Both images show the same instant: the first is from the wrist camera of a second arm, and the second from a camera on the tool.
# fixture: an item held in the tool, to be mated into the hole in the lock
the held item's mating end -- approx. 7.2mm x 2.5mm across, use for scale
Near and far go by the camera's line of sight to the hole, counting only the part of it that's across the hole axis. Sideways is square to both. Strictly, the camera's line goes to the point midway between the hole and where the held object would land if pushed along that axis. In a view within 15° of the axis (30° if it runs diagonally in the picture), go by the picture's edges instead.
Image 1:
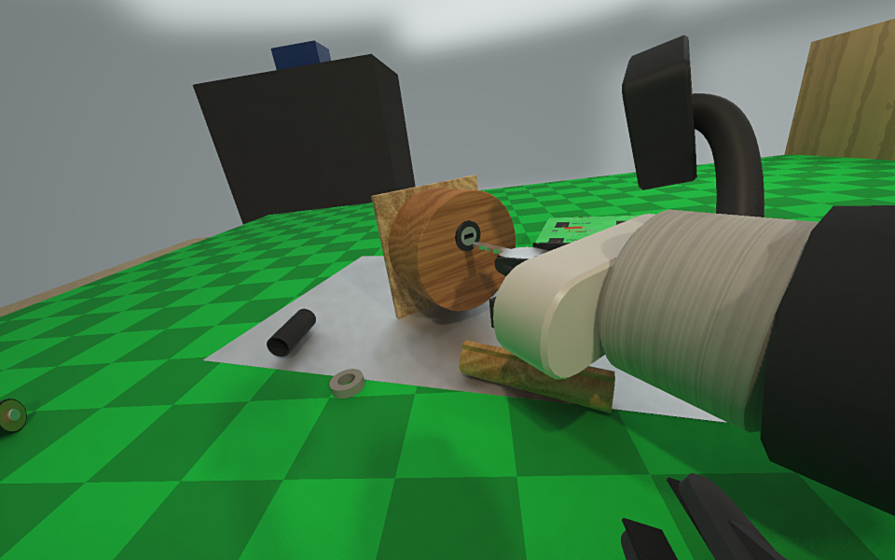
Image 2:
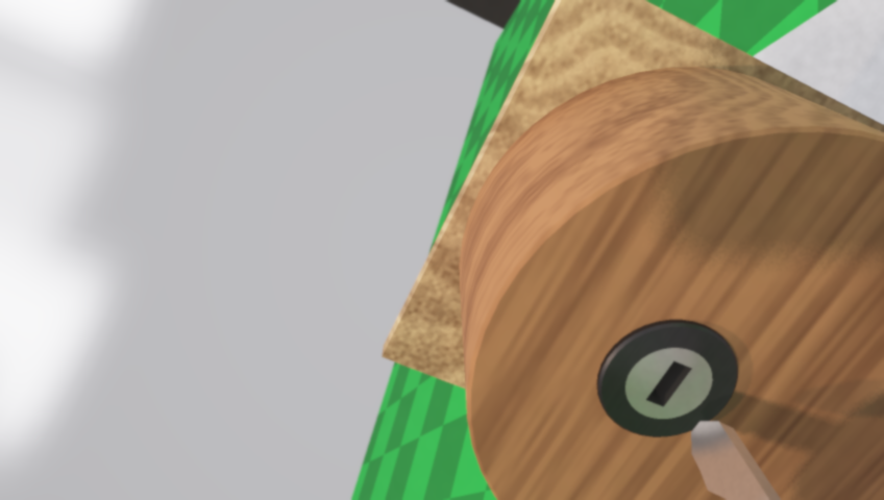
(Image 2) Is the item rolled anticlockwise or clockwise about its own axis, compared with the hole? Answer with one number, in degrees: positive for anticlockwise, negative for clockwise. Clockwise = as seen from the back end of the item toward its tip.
-3.5
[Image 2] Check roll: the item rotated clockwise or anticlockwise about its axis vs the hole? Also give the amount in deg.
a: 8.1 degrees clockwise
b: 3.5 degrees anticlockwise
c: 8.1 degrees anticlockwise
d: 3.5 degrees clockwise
d
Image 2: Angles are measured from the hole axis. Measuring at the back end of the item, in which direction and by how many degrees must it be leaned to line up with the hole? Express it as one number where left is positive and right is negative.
+1.9°
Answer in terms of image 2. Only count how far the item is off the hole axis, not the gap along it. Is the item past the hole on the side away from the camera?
Yes
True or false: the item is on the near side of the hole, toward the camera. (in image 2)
False
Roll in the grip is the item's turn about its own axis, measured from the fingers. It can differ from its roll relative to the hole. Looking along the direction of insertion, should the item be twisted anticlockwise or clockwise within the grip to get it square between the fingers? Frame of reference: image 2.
anticlockwise
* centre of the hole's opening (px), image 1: (468, 236)
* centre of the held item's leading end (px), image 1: (473, 244)
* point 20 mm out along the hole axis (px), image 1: (487, 240)
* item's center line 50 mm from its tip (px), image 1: (530, 258)
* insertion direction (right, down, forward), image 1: [-0.55, -0.26, 0.80]
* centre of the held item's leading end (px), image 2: (702, 430)
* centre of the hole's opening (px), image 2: (668, 384)
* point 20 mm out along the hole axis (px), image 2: (717, 479)
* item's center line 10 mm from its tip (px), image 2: (731, 477)
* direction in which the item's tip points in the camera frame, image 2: [-0.02, -0.38, 0.92]
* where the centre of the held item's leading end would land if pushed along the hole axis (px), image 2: (686, 400)
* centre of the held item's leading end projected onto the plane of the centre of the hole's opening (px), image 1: (467, 242)
